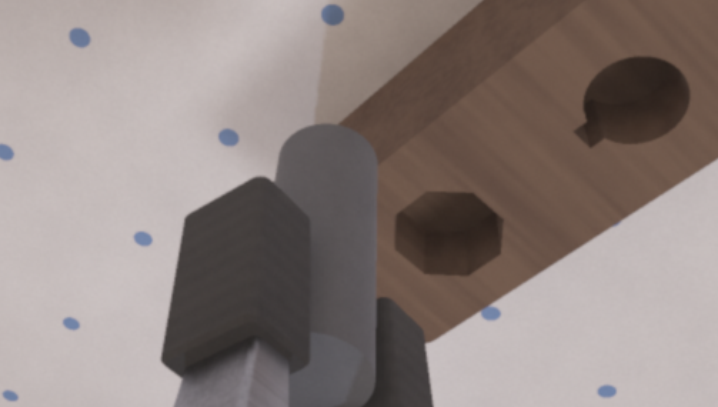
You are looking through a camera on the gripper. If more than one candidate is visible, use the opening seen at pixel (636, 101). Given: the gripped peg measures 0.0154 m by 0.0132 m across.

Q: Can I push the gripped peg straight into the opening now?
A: No. Tilt the gripped peg's tail end 2.3° left and 3.3° to the near side, pivoting on its tip. Turn it 11.9° counterclockwise, as seen from its tail end. Move the gripped peg 40.8 mm right. Then push it straight in.
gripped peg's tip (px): x=327, y=164
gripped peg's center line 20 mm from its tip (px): x=317, y=272
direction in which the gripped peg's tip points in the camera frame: [0.07, -0.54, 0.84]
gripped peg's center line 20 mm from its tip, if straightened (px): x=308, y=265
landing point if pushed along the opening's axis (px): x=334, y=128
